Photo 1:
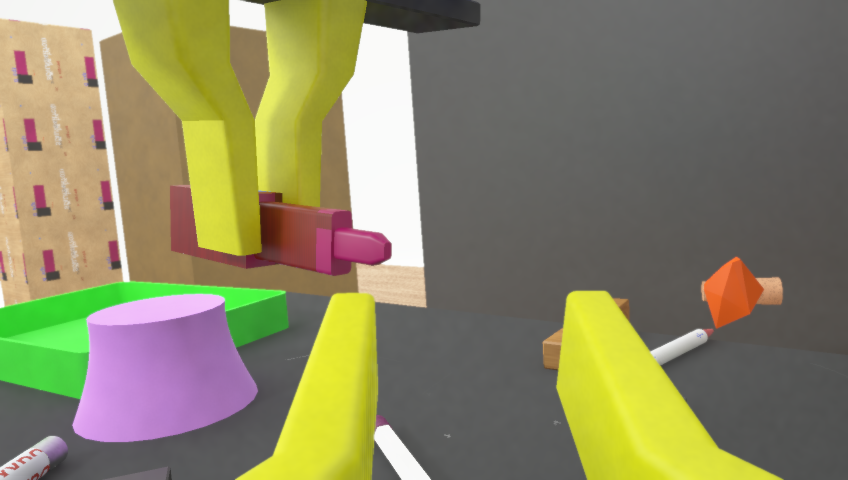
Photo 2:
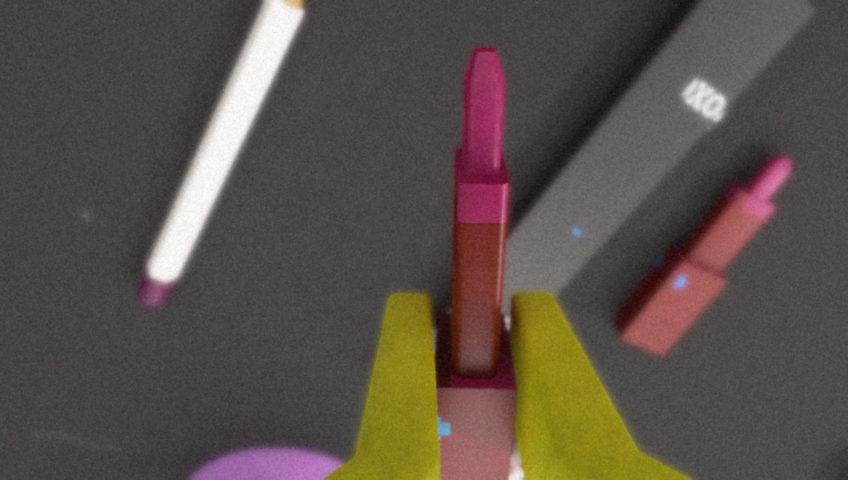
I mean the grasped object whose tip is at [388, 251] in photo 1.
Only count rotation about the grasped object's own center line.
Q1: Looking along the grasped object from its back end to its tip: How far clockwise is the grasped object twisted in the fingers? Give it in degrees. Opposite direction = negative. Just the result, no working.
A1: -3
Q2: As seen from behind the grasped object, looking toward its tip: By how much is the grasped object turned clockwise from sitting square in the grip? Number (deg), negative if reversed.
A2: -3
